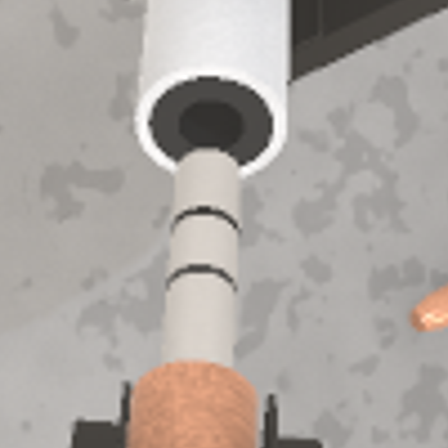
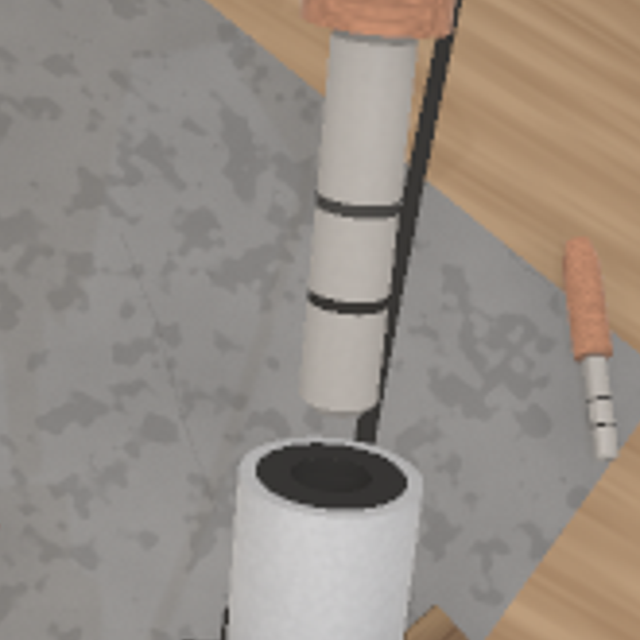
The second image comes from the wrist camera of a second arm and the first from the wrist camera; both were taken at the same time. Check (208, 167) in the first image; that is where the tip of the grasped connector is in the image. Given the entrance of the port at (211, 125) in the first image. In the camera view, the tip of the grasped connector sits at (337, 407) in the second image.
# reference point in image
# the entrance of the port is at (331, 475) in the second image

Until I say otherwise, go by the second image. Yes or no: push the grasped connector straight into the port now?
Yes. It's lined up and straight, so slide it straight in.
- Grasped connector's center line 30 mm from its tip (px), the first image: (194, 402)
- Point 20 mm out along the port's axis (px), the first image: (202, 267)
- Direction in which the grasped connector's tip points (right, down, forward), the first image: [0.03, -0.72, 0.70]
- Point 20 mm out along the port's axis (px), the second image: (355, 241)
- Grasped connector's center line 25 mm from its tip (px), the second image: (368, 94)
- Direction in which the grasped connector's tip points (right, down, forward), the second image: [-0.10, 0.90, 0.43]
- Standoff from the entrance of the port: 6.1 mm
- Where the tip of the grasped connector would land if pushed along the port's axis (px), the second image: (330, 474)
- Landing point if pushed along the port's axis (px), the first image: (211, 126)
